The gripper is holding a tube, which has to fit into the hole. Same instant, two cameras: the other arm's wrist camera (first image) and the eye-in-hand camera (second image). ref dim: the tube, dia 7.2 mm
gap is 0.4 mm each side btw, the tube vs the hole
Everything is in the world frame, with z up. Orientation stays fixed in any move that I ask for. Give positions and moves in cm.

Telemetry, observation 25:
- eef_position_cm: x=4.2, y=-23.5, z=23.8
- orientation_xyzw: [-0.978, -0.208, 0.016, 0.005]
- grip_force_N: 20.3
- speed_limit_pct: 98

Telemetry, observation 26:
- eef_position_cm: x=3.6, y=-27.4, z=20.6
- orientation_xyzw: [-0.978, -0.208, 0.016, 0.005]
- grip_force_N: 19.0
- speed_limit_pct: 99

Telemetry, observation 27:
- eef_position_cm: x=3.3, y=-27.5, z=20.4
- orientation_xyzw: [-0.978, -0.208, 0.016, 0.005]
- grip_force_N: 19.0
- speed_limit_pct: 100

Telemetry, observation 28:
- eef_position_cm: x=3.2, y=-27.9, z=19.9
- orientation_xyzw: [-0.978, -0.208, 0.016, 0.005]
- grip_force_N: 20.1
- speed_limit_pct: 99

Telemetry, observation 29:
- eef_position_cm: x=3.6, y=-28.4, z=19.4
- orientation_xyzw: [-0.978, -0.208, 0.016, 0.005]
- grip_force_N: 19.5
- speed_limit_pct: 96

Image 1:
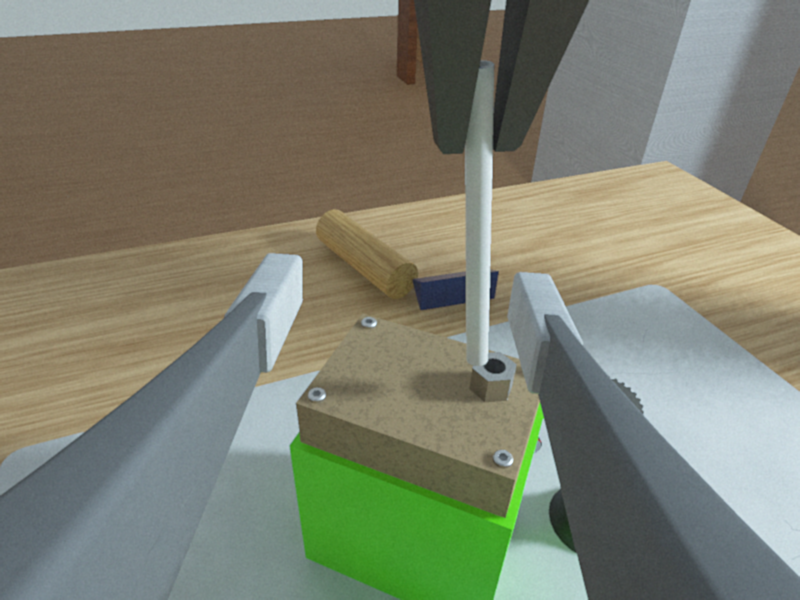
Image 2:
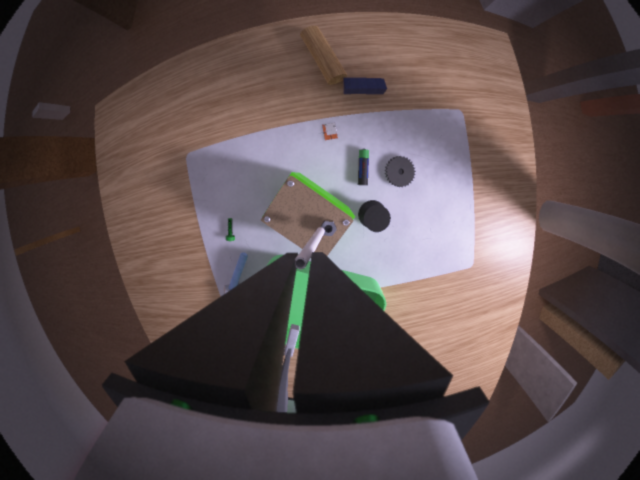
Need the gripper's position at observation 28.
x=3.2, y=-27.9, z=19.9

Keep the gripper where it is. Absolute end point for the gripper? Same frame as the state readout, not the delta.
x=3.6, y=-28.4, z=19.4
